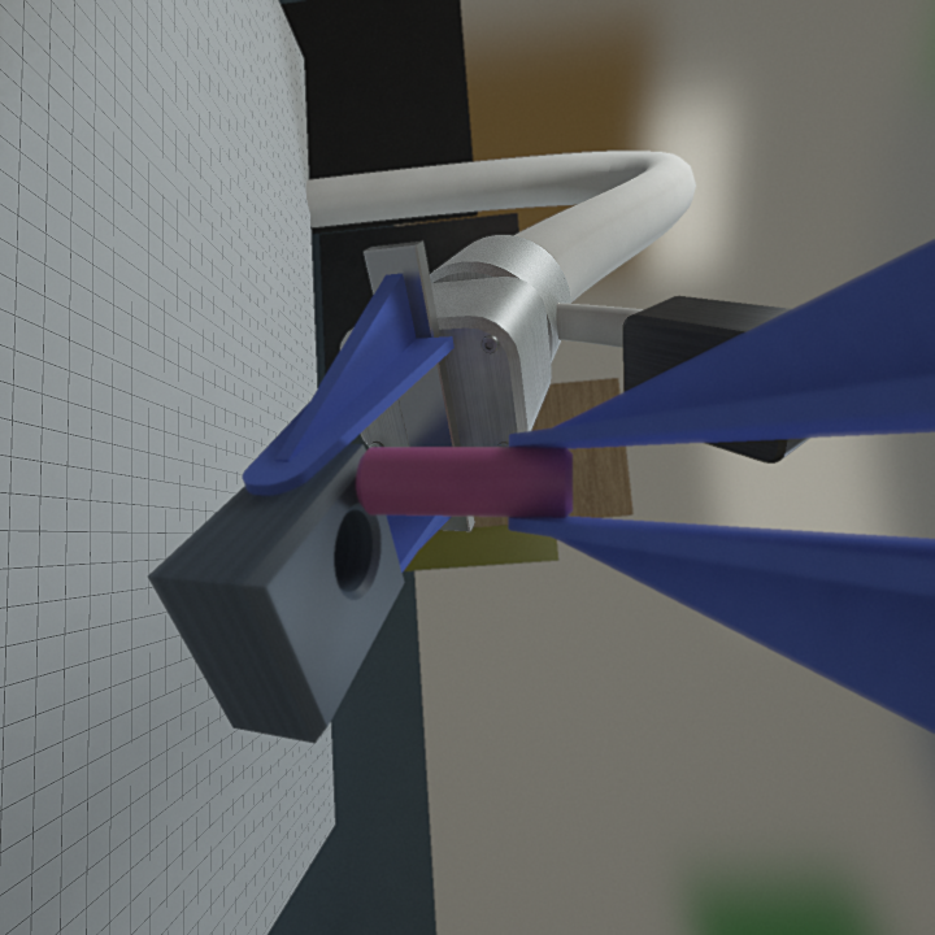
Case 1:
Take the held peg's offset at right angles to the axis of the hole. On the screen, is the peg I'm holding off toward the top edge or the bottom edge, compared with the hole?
top

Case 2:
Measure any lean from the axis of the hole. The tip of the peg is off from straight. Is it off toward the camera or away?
toward
